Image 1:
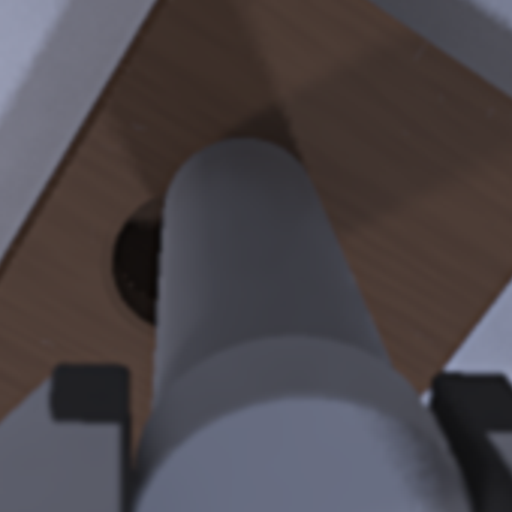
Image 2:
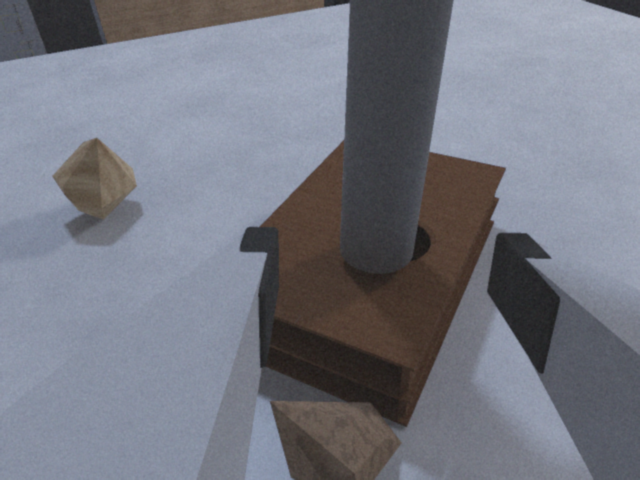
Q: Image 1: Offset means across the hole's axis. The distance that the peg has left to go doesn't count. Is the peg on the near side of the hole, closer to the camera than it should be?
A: Yes
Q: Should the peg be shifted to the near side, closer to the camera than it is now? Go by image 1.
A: No
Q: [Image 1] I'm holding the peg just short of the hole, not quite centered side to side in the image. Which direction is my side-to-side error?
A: Rightward.
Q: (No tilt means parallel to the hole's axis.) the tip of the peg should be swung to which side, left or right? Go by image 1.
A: left
